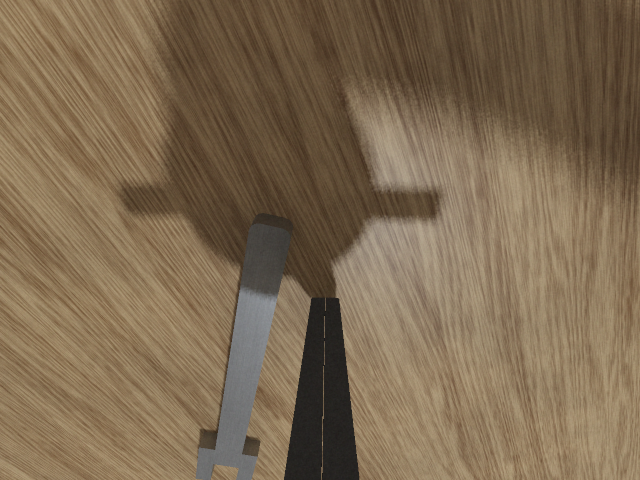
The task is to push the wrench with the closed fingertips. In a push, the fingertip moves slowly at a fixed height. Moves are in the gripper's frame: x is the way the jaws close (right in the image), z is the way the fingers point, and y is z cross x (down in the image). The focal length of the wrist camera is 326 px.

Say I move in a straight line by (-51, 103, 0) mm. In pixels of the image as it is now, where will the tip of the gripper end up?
(244, 426)

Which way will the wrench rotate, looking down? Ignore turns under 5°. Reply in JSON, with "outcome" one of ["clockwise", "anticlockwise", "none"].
{"outcome": "none"}

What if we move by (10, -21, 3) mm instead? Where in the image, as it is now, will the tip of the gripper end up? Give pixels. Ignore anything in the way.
(348, 264)

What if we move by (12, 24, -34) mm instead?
(351, 396)

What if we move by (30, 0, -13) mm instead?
(391, 323)

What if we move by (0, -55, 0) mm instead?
(327, 198)
